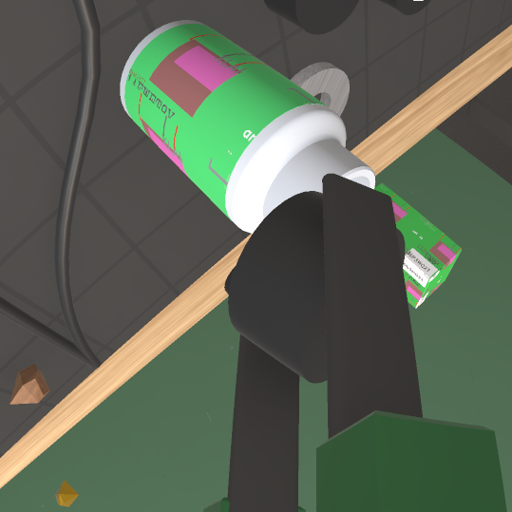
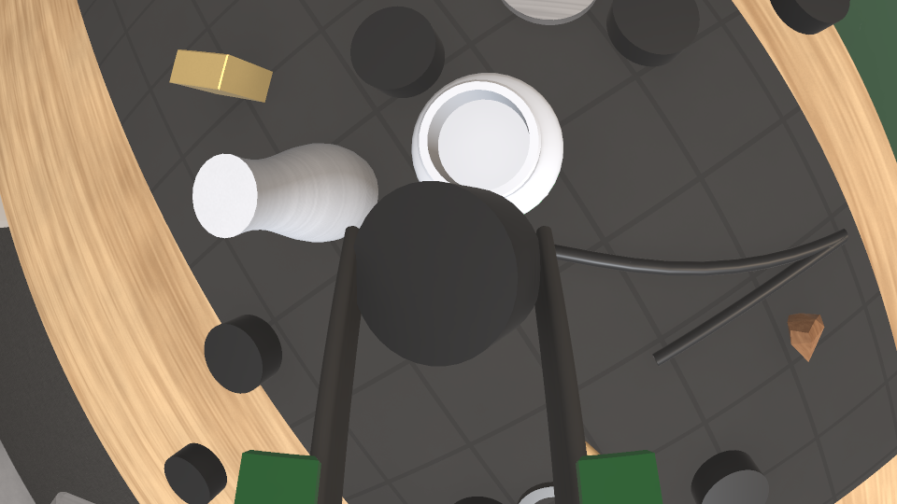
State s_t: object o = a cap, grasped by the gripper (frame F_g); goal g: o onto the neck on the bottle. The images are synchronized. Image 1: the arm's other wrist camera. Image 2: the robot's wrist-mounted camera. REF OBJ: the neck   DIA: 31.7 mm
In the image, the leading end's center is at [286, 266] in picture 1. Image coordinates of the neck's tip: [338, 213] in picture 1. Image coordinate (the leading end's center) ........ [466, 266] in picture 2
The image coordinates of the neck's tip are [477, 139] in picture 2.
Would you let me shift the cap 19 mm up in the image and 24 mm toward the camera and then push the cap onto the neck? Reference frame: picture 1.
Not yet. That move goes the wrong way. Tilt the cap's back end 13° down in the image and 7° away from the camera, pivoting on its leading end. Move the cap 19 mm up in the image and 24 mm away from the camera. Then slide it straight on.
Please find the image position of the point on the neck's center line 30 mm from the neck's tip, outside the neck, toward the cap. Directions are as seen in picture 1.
[417, 283]
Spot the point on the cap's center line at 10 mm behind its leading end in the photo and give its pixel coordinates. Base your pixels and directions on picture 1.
[320, 286]
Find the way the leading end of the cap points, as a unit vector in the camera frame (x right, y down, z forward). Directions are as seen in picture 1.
[-0.77, -0.43, 0.47]
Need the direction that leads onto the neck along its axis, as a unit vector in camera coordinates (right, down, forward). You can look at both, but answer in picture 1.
[-0.68, -0.64, 0.37]
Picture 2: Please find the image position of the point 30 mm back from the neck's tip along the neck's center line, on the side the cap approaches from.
[458, 123]
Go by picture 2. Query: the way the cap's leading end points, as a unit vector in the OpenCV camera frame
[0.42, -0.06, 0.90]
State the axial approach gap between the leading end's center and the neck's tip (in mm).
9 mm
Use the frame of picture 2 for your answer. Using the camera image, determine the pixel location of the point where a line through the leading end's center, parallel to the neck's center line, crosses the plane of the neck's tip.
[472, 260]
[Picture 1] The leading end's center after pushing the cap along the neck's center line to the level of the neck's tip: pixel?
[260, 240]
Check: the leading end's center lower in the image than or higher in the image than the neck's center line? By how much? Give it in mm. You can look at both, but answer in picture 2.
Lower, 31 mm
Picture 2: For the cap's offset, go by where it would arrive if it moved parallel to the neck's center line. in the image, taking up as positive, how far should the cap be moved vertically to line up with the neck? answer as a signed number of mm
+31 mm
